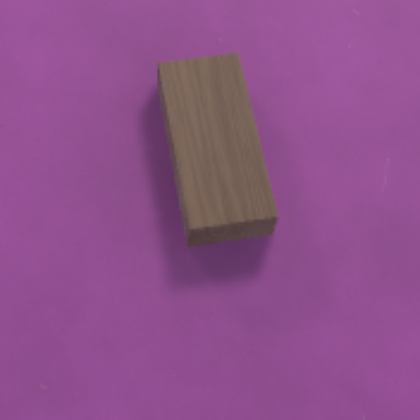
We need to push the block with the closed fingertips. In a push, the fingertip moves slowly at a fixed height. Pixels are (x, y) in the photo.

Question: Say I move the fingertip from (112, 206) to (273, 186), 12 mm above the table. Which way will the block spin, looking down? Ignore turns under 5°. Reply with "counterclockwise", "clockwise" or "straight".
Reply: counterclockwise
